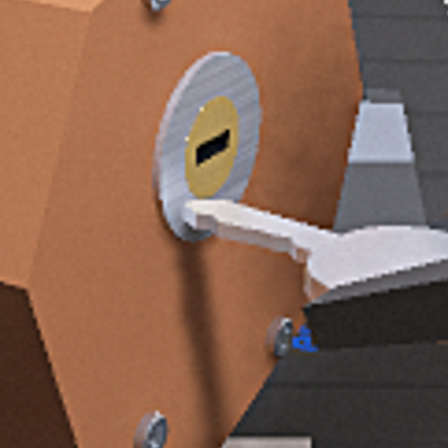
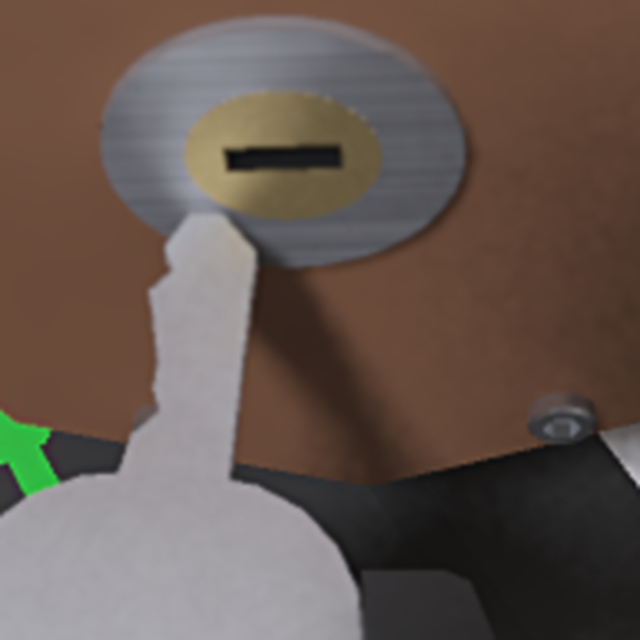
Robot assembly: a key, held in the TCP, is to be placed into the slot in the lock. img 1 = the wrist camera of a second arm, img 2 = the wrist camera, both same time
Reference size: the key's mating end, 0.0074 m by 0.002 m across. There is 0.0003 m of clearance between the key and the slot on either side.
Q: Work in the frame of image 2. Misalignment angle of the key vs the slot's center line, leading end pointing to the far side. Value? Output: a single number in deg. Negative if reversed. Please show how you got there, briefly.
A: Leading end at (207, 222)
30 mm back along its center line: (154, 615)
If it were straight, that would be at (184, 608)
The difference has a component of 8.9 px to the far side
At about 7.12 px/mm, that's 8.9 / 7.12 = 1.2 mm
Its back end leans asin(1.2 / 30) = 2° that way, so its leading end points to the near side
Answer: -2

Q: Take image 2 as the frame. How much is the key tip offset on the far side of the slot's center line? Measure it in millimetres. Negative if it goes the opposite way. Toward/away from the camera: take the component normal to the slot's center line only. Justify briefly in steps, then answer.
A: Image 2: leading end at (207, 222), slot at (283, 157)
Image 1: leading end at (188, 209), slot at (212, 147)
Let g be the gap along the axis, d the offset away from image 2's camera, and s the offset to the right in image 2
s ≈ -5.0 mm
In image 2 it looks 4.7 mm out along the axis: 0.77 g + 0.64 d + 0.02 s = 4.7
In image 1 it looks 8.2 mm across the axis (down is positive): 0.96 d - 0.27 s = 8.2
Solving: g = 0.3 mm, d = 7.1 mm
Answer: 7.1

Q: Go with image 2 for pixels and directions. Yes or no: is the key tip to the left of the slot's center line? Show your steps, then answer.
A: Leading end at (207, 222), slot at (283, 157)
Gap along the axis ≈ 0.3 mm
Pushed straight in, it lands at (207, 219)
Its miss has a component of 72.6 px left
Scale that way ≈ 14.53 px/mm
Offset = 72.6 / 14.53 = 5.0 mm
Answer: yes

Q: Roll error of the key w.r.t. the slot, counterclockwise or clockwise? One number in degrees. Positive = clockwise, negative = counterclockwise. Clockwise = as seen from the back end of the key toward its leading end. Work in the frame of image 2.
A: 3

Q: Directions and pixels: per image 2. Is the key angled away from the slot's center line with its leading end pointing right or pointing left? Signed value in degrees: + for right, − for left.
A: 4

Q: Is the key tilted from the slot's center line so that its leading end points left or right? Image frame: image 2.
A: right

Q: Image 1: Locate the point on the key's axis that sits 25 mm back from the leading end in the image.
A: (357, 261)

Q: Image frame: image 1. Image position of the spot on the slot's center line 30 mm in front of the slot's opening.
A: (423, 193)

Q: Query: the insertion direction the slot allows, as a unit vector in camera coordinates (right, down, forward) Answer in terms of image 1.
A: [-0.91, -0.15, 0.39]

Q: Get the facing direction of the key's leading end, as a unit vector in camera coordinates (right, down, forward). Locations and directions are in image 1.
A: [-0.88, -0.19, 0.44]

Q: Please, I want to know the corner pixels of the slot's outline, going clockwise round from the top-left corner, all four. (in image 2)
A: (221, 146), (341, 143), (344, 168), (226, 172)

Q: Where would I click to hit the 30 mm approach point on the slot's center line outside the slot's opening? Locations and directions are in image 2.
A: (271, 553)

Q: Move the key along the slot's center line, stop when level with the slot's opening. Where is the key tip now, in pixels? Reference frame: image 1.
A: (186, 209)
